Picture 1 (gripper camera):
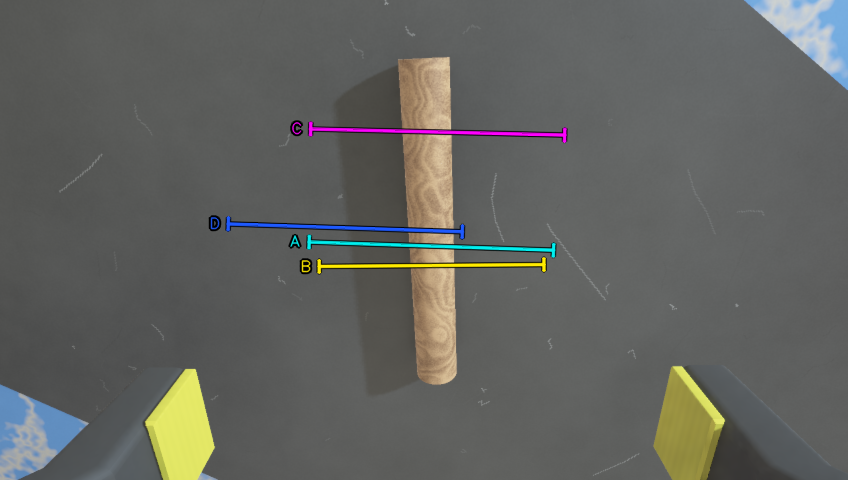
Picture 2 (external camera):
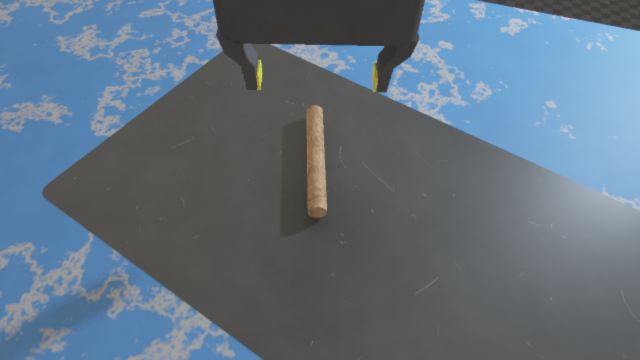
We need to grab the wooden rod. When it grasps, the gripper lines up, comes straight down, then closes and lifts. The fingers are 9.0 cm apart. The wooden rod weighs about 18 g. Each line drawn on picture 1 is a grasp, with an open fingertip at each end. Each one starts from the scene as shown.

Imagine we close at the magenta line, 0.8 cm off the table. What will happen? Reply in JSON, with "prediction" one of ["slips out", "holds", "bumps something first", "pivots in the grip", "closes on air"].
{"prediction": "holds"}

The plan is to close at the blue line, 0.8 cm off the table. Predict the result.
It's held firmly, and lifts cleanly.

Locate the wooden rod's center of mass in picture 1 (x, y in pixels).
[431, 236]
